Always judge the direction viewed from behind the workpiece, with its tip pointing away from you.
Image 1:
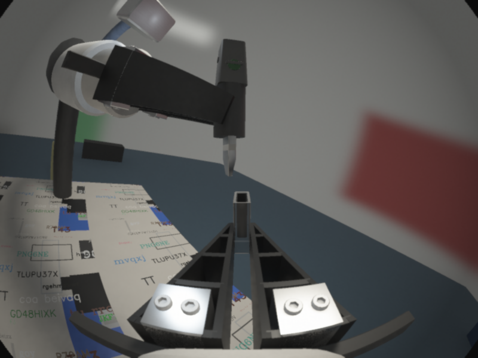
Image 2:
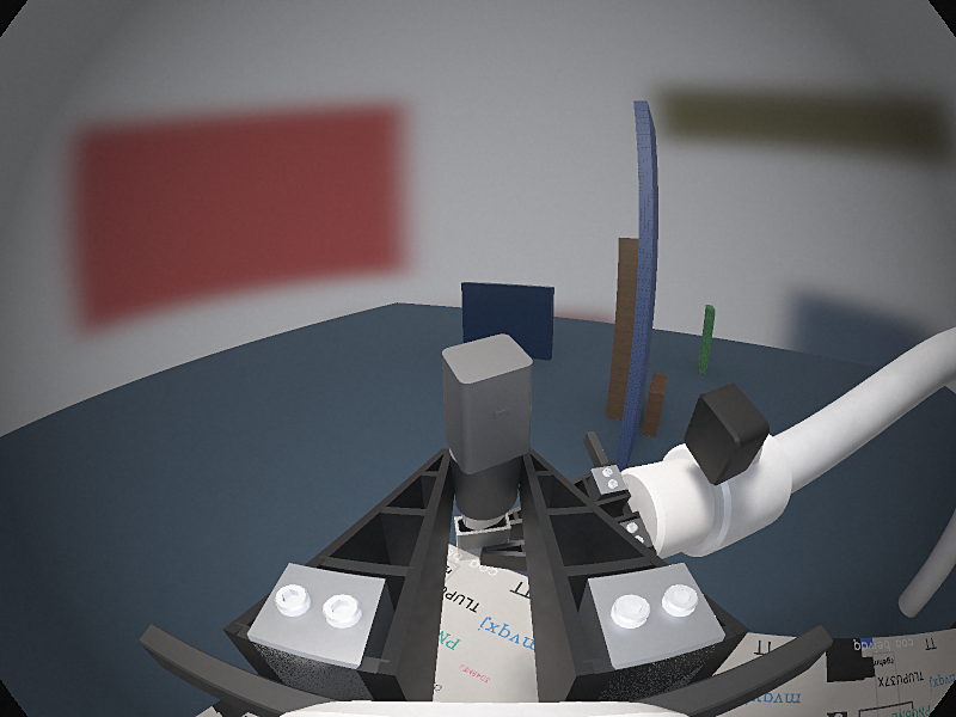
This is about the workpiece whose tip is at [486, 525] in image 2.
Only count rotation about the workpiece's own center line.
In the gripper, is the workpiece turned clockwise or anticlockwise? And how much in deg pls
anticlockwise, 25°

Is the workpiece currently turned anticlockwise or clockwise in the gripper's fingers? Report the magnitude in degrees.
anticlockwise, 25°
